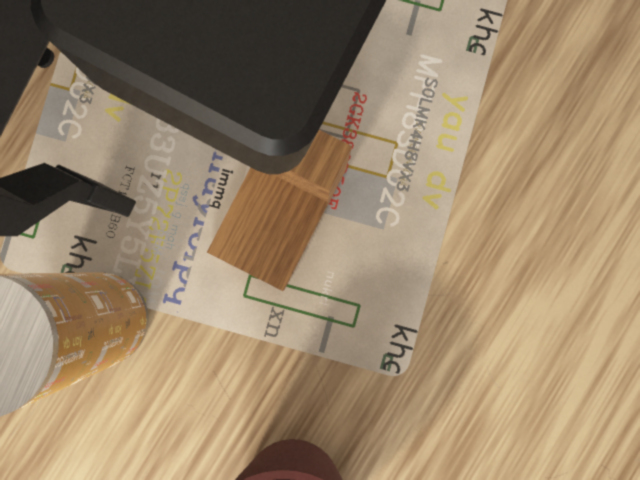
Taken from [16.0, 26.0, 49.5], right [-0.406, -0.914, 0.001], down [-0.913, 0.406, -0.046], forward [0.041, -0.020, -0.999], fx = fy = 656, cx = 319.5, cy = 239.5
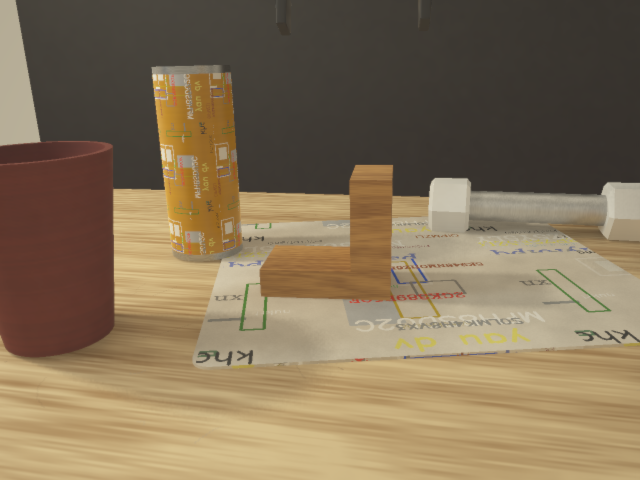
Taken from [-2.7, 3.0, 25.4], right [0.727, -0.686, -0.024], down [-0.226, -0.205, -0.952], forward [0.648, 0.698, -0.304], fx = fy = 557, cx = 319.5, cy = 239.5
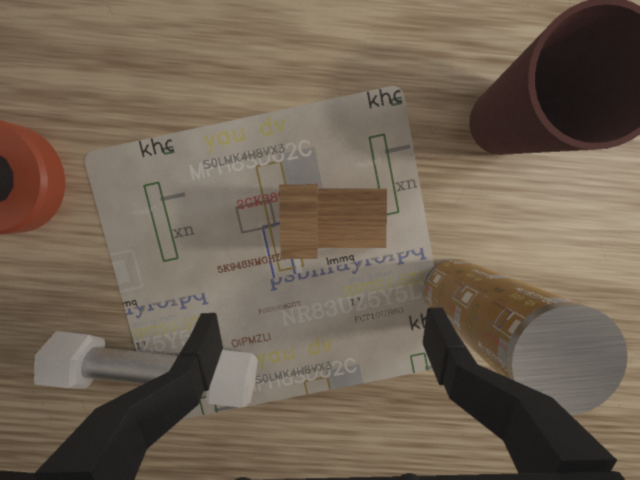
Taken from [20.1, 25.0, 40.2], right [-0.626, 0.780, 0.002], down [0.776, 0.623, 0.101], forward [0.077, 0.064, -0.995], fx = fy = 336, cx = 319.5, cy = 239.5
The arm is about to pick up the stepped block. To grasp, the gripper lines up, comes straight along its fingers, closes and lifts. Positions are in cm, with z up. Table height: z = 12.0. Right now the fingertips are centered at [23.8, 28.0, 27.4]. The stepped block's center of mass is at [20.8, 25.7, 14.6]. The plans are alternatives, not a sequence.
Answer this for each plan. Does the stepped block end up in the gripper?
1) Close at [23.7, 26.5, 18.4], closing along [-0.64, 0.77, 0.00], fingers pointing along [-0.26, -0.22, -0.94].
Yes
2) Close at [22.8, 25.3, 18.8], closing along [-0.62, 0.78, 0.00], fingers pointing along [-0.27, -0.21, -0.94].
Yes
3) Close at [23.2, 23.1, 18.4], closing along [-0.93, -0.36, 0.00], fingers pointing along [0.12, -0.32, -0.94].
No
